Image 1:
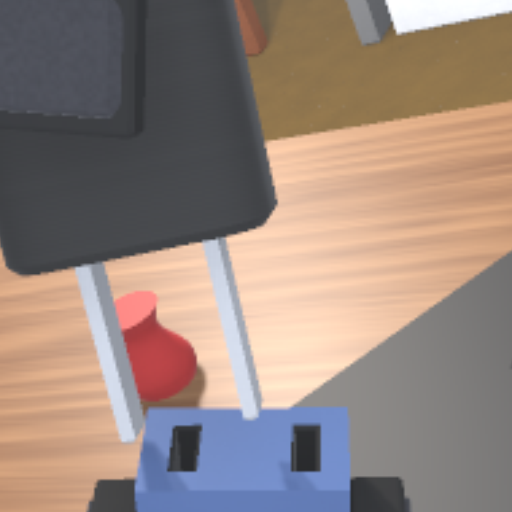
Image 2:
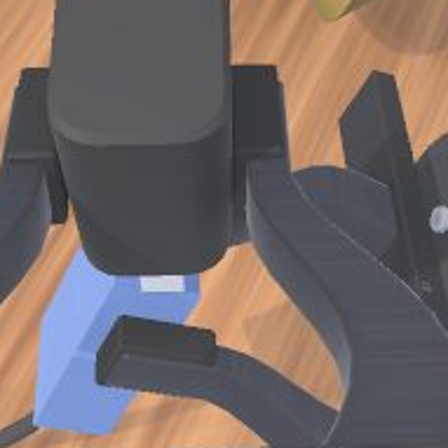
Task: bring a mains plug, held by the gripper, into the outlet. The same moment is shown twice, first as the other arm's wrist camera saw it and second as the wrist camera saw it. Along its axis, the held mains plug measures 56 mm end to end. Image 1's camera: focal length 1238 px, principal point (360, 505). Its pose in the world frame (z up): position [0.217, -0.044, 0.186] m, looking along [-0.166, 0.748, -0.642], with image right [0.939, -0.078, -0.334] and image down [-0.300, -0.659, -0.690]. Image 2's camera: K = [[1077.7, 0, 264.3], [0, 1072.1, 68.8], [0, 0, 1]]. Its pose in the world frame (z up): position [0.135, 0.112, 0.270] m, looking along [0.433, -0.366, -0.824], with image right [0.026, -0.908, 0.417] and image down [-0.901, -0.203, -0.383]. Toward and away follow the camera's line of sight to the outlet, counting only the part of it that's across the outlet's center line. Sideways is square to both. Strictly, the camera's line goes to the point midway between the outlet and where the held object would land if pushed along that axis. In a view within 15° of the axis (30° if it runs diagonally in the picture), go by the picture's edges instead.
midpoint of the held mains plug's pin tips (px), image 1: (194, 424)
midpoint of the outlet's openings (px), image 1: (245, 447)
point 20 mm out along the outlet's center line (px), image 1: (235, 281)
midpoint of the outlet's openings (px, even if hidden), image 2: (157, 234)
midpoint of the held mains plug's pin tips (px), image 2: (163, 249)
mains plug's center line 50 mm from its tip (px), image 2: (143, 69)
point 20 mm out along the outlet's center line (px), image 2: (203, 156)
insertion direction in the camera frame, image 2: [-0.40, 0.67, 0.62]
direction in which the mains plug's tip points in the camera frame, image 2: [-0.03, 0.56, 0.83]
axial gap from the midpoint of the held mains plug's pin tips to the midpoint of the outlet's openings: 3.0 mm
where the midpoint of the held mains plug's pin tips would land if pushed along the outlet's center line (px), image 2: (157, 260)
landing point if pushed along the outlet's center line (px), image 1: (196, 447)
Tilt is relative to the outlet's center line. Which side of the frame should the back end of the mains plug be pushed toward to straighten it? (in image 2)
Right
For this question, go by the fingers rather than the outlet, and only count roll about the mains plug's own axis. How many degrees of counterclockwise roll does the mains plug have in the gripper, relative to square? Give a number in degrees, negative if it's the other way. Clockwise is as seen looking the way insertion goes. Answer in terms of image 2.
0
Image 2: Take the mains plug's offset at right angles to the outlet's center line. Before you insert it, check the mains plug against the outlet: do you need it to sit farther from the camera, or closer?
Farther
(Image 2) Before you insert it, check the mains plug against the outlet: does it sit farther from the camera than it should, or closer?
Closer
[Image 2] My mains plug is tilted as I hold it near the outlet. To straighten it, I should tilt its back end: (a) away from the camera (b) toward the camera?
a
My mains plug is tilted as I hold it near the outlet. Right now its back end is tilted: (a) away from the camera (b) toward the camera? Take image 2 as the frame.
b
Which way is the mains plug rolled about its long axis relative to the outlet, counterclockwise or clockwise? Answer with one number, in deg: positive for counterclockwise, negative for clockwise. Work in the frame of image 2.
1
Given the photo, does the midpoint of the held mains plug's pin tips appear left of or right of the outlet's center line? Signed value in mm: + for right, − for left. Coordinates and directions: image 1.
-5.1
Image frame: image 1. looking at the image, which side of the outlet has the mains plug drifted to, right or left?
left
